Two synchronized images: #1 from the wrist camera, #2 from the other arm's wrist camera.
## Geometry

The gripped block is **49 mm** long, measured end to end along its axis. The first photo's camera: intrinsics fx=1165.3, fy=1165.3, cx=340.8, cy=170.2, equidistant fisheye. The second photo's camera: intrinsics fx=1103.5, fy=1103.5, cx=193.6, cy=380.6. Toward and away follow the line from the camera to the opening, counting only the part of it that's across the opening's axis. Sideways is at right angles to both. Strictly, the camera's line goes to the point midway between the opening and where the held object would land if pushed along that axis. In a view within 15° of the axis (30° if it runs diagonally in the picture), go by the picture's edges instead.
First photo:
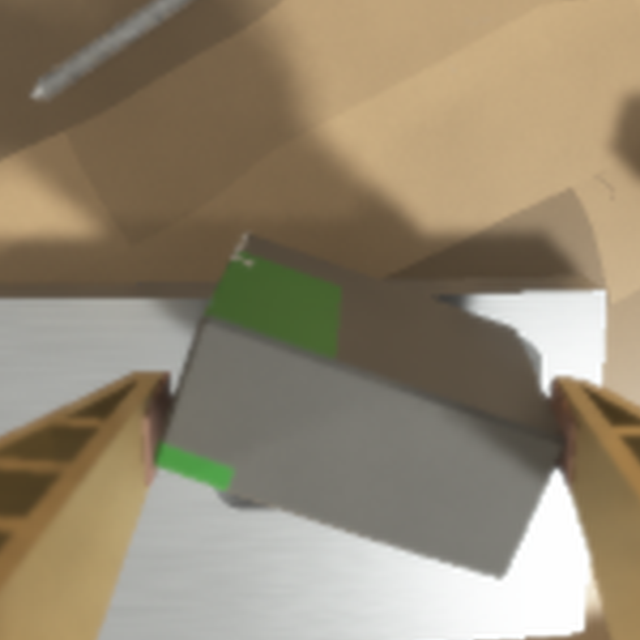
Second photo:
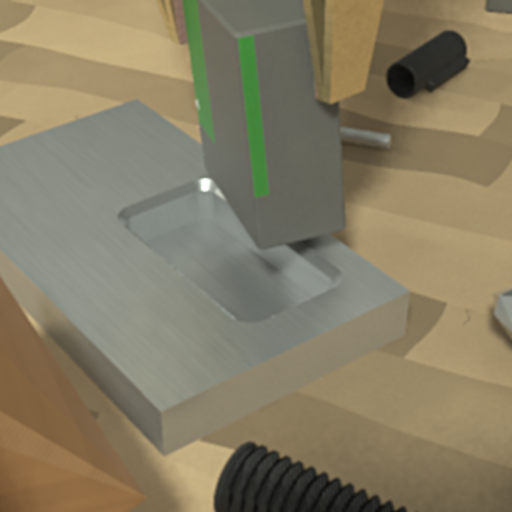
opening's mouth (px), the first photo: (378, 424)
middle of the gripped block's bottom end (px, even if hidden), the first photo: (360, 339)
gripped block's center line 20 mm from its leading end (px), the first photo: (360, 379)
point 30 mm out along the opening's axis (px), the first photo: (408, 492)
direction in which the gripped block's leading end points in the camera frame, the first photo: [0.02, -0.15, 0.99]
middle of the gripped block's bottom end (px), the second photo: (271, 198)
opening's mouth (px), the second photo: (225, 244)
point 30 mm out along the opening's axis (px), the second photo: (223, 130)
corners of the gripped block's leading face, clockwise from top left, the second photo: (207, 169), (279, 153), (343, 230), (261, 250)
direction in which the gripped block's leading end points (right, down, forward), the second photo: [0.13, 0.80, 0.59]
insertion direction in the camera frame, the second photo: [0.03, 0.75, 0.66]
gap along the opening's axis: 5 mm
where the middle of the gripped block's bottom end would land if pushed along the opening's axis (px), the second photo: (270, 214)
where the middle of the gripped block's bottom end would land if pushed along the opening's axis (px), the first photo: (357, 331)
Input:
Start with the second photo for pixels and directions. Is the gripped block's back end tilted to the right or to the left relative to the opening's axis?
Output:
left
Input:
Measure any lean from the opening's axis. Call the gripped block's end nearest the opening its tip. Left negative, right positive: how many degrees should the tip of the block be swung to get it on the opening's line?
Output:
-5.9°
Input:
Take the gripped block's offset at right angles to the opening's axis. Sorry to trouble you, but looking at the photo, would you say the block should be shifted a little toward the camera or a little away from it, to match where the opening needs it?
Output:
toward
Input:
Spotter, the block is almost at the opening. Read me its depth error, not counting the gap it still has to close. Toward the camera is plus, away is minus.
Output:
-13 mm
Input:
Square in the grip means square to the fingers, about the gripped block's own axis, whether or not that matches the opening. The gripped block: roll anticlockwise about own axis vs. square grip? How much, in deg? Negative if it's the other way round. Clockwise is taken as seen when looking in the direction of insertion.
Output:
-19.3
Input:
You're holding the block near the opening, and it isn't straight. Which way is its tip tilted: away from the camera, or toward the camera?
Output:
toward
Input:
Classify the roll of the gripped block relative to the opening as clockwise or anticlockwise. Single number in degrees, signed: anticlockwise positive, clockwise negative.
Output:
-19.3
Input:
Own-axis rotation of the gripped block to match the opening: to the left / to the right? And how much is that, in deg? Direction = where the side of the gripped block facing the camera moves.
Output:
19.3° right
